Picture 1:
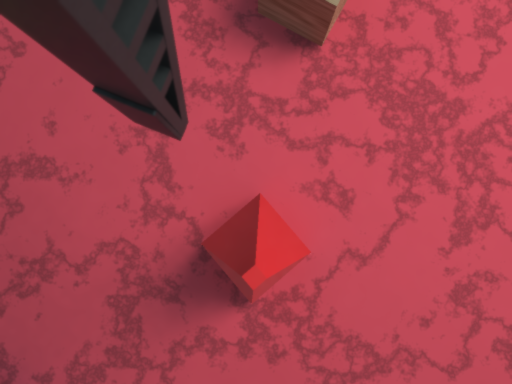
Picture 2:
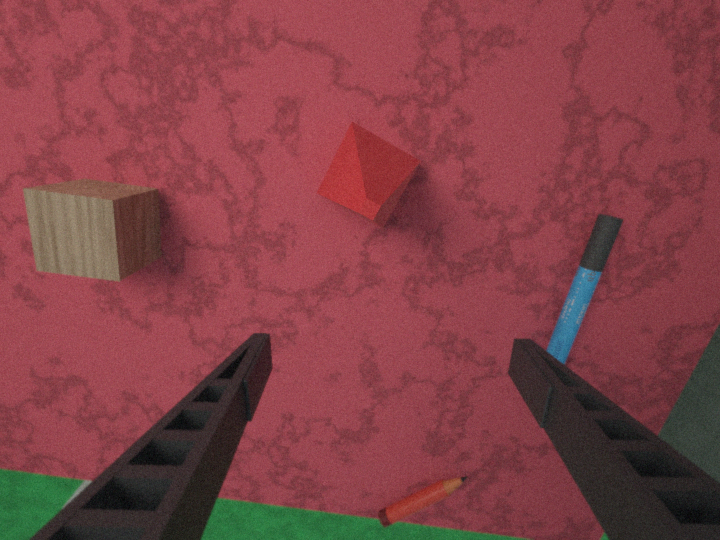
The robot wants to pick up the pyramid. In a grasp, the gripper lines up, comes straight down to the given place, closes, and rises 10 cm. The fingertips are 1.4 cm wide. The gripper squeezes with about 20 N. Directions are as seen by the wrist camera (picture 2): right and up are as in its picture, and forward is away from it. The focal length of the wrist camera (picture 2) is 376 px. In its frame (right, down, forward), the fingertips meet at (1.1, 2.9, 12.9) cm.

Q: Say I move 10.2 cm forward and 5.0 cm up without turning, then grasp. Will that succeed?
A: No.

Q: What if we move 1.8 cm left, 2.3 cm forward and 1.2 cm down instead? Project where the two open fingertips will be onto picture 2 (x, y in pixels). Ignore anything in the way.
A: (239, 369) and (442, 373)

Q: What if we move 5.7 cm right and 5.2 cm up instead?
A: (437, 200) and (677, 204)
